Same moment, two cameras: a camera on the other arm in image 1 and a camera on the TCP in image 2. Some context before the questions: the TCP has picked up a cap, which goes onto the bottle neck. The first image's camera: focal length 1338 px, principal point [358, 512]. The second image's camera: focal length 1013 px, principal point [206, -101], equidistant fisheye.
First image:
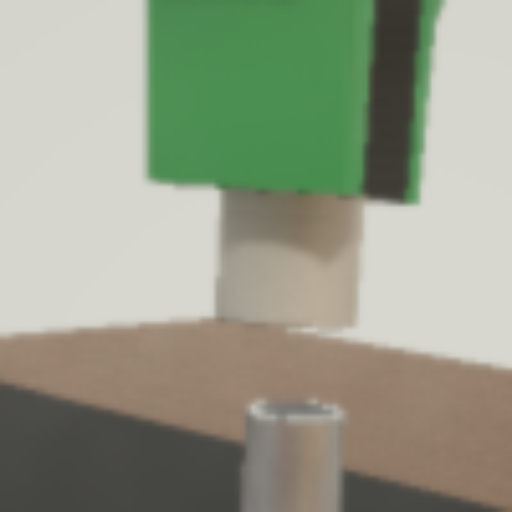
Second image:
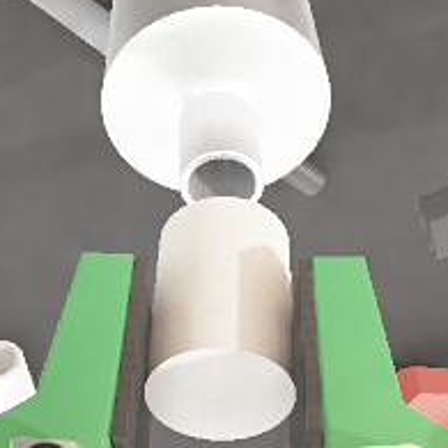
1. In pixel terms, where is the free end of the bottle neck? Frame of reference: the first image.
[295, 409]
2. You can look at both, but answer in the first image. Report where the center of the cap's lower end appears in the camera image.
[285, 322]
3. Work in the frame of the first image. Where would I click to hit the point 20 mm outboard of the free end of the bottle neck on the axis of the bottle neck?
[303, 242]
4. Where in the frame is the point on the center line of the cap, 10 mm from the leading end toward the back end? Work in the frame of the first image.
[290, 237]
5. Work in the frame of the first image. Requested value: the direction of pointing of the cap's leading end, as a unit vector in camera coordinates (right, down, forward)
[-0.07, 0.98, 0.21]
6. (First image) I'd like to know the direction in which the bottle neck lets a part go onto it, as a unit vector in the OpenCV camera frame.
[-0.06, 0.96, 0.26]
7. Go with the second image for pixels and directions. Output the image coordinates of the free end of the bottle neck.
[222, 185]
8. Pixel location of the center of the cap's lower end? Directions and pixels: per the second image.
[224, 243]
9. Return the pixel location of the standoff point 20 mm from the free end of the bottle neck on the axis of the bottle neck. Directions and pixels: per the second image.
[228, 282]
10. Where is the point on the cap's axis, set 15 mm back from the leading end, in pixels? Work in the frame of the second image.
[222, 323]
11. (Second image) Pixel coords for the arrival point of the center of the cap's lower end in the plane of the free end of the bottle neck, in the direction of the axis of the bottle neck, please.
[221, 195]
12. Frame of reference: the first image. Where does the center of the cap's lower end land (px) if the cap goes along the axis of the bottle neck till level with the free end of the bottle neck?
[282, 407]
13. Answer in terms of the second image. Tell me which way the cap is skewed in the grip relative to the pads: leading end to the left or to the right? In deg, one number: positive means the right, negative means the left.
0
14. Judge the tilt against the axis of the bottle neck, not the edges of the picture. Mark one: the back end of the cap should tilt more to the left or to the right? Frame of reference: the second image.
right
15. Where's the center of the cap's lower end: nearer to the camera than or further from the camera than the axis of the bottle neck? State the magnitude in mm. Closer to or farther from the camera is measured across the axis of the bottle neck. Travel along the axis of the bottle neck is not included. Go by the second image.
further, 1.8 mm
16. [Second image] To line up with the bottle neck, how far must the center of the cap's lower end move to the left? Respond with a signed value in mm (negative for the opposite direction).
-0.2
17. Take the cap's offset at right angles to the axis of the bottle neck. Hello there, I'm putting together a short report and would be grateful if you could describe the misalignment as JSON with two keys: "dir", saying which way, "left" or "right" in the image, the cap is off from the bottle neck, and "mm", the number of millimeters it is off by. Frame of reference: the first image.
{"dir": "left", "mm": 1.7}
